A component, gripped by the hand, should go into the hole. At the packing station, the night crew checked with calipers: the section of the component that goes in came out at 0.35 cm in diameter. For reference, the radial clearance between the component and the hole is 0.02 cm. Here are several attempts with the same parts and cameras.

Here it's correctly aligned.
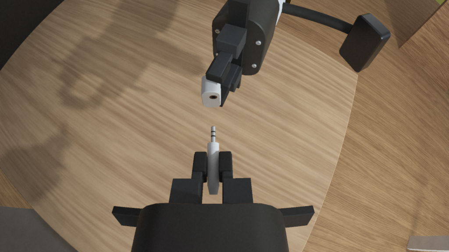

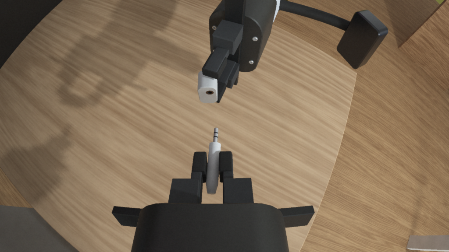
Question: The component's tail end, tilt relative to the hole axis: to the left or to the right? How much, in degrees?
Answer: left, 4°
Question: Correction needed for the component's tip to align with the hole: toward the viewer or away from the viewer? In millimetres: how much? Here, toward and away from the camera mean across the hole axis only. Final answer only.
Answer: toward, 4.8 mm
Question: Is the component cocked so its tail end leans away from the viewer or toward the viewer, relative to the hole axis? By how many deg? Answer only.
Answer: toward, 8°
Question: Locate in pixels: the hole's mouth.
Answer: (209, 92)
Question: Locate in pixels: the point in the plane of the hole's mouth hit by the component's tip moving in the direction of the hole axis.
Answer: (216, 95)
